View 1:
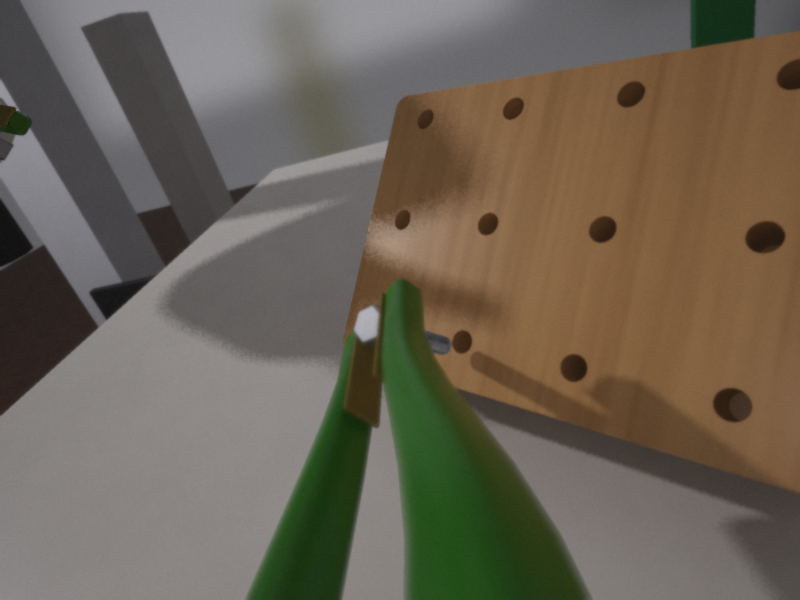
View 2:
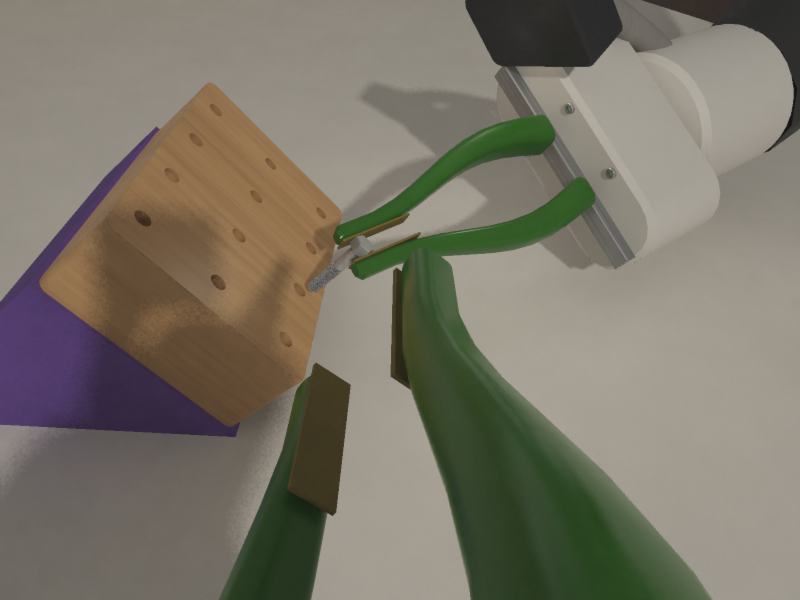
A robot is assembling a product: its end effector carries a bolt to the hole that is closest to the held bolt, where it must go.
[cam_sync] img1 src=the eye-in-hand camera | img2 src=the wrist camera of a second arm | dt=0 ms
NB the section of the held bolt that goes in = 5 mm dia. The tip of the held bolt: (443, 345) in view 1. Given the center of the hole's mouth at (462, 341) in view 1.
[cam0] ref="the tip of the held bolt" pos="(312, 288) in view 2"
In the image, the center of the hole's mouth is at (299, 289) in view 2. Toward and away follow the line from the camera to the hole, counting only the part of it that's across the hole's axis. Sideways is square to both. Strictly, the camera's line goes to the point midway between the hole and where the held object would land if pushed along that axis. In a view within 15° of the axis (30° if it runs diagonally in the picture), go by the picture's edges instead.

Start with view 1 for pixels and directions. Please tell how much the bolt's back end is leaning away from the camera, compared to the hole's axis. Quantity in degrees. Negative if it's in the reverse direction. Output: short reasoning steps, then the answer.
Tip at (443, 345)
30 mm back along its center line: (368, 324)
If it were straight, that would be at (362, 330)
The difference has a component of 4.1 px closer to the camera
At about 3.31 px/mm, that's 4.1 / 3.31 = 1.2 mm
Its back end leans asin(1.2 / 30) = 2° that way, so its tip points farther from the camera
Answer: -2
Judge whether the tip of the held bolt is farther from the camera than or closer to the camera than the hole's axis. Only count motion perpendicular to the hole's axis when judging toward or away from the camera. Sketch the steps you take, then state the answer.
View 1: tip at (443, 345), hole at (462, 341)
View 2: tip at (312, 288), hole at (299, 289)
Let g be the gap along the axis, d the offset away from view 1's camera, and s the offset downward in view 1
s ≈ 1.9 mm
In view 1 it looks 4.4 mm out along the axis: 0.56 g + 0.83 d - 0.01 s = 4.4
In view 2 it looks 4.3 mm out along the axis: 0.86 g - 0.47 d + 0.2 s = 4.3
Solving: g = 5.5 mm, d = 1.6 mm
Answer: farther
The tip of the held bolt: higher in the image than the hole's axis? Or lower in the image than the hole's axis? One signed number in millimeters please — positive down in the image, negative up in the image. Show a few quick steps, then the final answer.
Tip at (443, 345), hole at (462, 341)
Gap along the axis ≈ 5.4 mm
Pushed straight in, it lands at (455, 348)
Its miss has a component of 7.3 px down in the image
Scale that way ≈ 3.78 px/mm
Offset = 7.3 / 3.78 = 1.9 mm
Answer: 1.9
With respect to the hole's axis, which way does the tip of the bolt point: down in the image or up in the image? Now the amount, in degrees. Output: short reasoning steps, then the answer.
Tip at (443, 345)
30 mm back along its center line: (368, 324)
If it were straight, that would be at (362, 330)
The difference has a component of 7.0 px up in the image
At about 4.68 px/mm, that's 7.0 / 4.68 = 1.5 mm
Its back end leans asin(1.5 / 30) = 3° that way, so its tip points down in the image
Answer: 3° down
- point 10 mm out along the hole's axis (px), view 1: (439, 337)
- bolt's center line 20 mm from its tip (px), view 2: (347, 258)
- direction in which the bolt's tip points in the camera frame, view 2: [-0.73, 0.55, 0.41]
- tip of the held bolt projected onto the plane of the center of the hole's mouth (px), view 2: (302, 295)
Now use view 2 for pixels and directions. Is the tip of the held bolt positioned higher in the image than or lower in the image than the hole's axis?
lower
